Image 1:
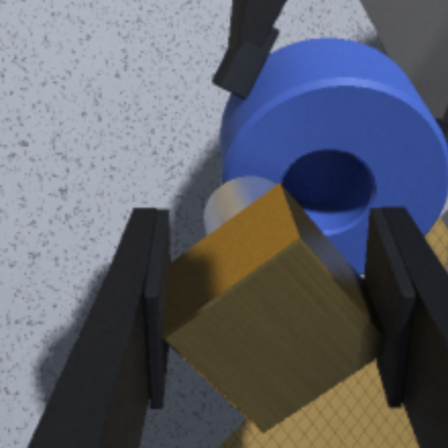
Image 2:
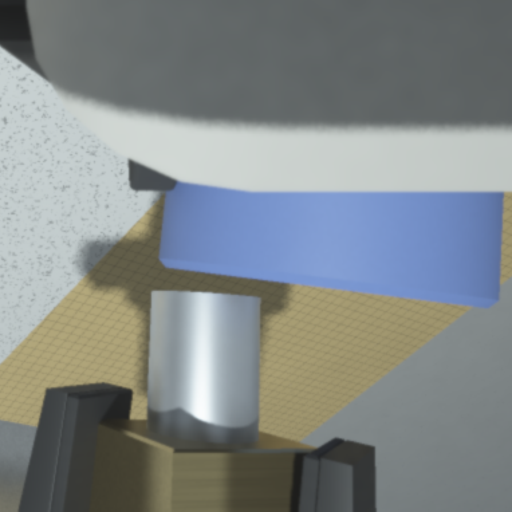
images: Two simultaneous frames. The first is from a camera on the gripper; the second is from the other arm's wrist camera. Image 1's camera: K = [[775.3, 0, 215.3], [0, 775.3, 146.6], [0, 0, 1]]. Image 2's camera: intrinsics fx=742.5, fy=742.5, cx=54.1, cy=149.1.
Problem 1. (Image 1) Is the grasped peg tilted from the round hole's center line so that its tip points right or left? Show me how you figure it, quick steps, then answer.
Tip at (247, 215)
30 mm back along its center line: (268, 296)
If it were straight, that would be at (254, 301)
The difference has a component of 14.7 px right
At about 5.51 px/mm, that's 14.7 / 5.51 = 2.7 mm
Its tail end leans asin(2.7 / 30) = 5° that way, so its tip points left
Final answer: left
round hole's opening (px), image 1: (326, 193)
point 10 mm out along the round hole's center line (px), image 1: (333, 217)
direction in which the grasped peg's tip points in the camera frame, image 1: [-0.09, -0.41, 0.91]
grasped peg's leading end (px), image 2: (205, 294)
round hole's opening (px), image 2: (303, 284)
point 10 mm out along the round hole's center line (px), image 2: (298, 347)
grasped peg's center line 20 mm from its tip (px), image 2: (202, 412)
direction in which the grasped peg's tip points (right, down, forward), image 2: [0.07, -0.98, 0.21]
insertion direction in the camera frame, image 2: [0.13, -0.98, 0.14]
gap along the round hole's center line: 3.9 mm
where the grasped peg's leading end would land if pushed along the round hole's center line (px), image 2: (207, 272)
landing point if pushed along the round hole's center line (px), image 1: (246, 206)
